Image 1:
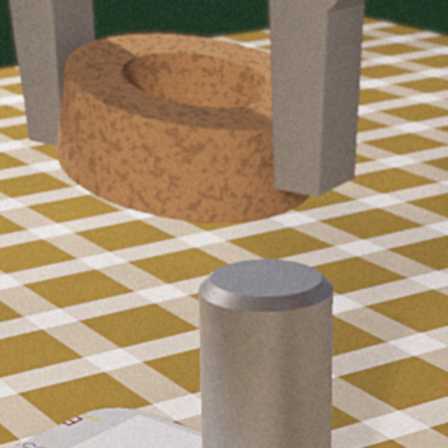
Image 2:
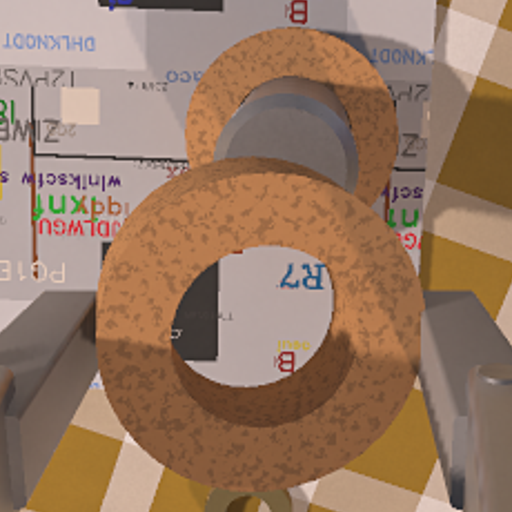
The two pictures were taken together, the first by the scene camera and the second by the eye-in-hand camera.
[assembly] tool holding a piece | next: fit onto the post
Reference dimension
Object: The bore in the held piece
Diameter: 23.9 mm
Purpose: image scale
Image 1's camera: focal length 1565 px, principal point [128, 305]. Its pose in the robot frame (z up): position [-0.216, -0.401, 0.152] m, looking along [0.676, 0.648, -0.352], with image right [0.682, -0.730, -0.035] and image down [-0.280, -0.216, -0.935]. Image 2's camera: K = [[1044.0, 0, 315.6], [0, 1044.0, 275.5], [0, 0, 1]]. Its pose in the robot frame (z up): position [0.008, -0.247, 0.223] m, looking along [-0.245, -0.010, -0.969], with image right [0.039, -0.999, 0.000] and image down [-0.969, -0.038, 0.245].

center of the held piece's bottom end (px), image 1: [184, 167]
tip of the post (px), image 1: [265, 277]
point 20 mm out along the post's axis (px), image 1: [265, 165]
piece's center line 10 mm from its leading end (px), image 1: [193, 109]
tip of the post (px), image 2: [285, 169]
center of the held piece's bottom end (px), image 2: [249, 305]
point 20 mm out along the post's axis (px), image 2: [281, 190]
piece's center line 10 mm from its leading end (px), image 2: [260, 326]
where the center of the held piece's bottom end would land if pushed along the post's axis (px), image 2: [258, 267]
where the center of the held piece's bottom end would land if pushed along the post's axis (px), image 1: [187, 298]
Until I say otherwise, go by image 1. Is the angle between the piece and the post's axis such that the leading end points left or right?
left
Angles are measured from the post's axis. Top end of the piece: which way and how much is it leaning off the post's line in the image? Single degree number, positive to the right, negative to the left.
9°
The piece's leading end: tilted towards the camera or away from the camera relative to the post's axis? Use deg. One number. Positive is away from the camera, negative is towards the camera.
7
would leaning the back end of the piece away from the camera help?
yes
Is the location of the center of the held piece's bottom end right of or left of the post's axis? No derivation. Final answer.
left
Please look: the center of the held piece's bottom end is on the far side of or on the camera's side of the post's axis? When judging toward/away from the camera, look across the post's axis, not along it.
camera's side
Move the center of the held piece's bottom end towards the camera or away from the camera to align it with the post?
away
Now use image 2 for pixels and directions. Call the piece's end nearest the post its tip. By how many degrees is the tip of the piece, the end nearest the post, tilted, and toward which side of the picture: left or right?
11° to the left
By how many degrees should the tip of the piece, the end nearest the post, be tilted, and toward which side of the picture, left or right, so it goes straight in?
11° to the right
